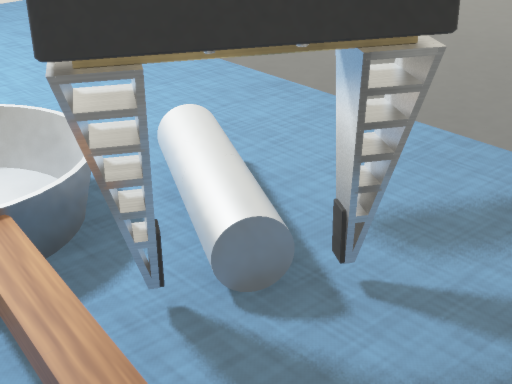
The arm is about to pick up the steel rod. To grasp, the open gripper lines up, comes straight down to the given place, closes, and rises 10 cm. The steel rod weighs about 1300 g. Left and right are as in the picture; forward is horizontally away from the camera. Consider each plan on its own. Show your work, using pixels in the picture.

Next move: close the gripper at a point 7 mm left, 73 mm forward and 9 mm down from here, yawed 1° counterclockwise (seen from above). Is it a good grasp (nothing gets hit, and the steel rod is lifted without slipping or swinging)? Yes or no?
Open fingertips: (167, 218) and (308, 201)
Their height above the table: 4 mm
Way in: clear.
The fingers overlap it by 34 mm from their tips.
Width at the pads: 37 mm
Once gripped, the pads press on it head-on.
Weight: about 1300 g
Center of mass: (215, 184), 3 mm horizontally from the middle of where it's gripped
The pads can hold that.
Answer: Yes

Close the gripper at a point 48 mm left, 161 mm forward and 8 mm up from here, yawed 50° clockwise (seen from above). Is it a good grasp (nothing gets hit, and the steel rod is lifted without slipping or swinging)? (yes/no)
Open fingertips: (132, 109) and (222, 135)
Their height above the table: 21 mm
Way in: a finger hits the steel rod at (216, 121).
Answer: no
